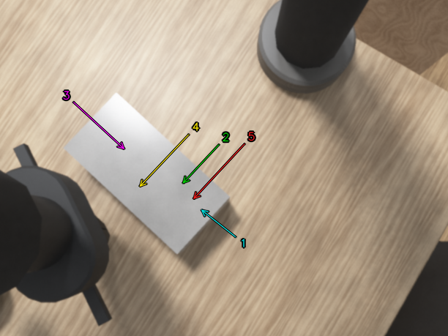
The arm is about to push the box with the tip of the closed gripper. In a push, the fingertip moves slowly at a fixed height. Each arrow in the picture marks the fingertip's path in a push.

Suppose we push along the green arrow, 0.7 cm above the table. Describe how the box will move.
It slides, and turns clockwise by about 20° (seen from above).
